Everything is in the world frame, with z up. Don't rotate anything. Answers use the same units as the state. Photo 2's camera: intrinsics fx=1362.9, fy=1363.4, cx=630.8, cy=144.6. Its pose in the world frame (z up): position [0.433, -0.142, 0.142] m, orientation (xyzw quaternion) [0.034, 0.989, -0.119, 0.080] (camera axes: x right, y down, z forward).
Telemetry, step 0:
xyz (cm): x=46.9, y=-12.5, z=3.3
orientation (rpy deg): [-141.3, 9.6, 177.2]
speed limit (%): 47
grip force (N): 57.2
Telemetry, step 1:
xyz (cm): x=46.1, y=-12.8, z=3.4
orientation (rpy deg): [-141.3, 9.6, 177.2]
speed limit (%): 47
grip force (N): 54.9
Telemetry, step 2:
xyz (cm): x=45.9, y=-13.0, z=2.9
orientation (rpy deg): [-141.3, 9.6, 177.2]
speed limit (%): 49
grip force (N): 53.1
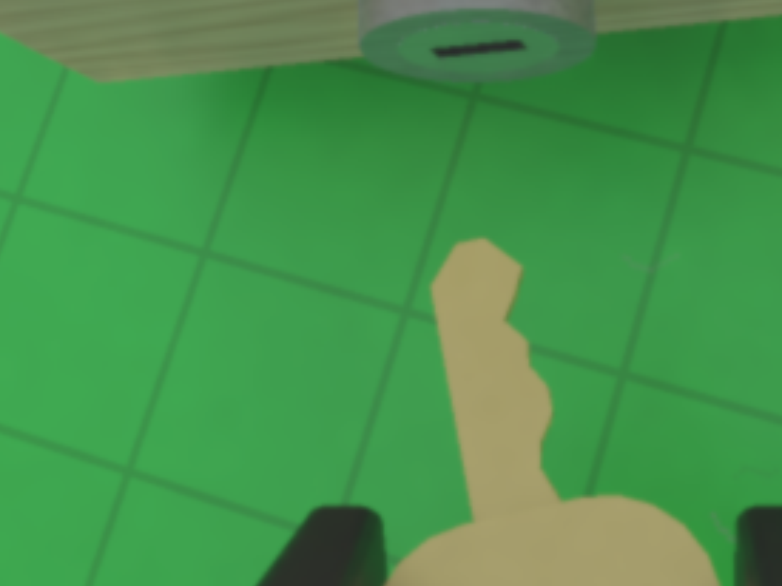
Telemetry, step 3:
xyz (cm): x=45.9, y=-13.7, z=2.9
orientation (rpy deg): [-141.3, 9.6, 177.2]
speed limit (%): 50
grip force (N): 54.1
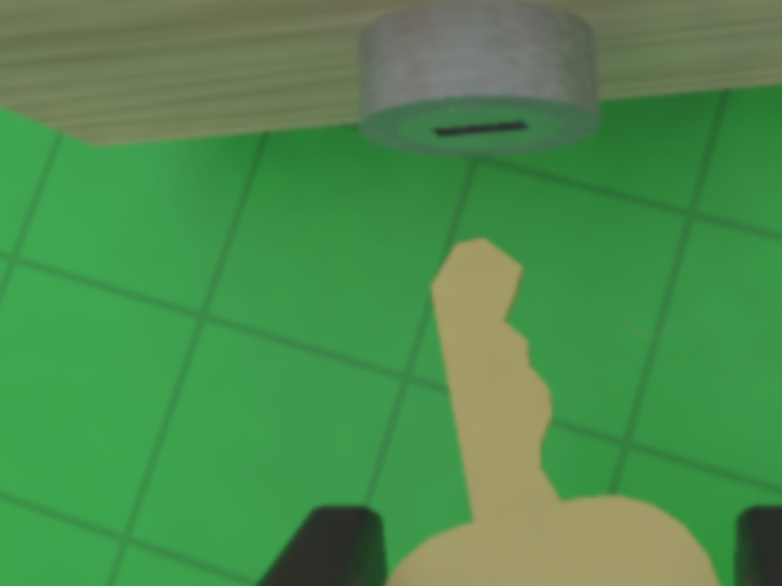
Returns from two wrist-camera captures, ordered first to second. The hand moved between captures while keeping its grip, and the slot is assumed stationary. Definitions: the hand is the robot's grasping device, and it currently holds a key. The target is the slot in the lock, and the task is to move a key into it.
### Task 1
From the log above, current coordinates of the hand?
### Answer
x=45.9, y=-13.7, z=2.9
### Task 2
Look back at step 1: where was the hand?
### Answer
x=46.1, y=-12.8, z=3.4
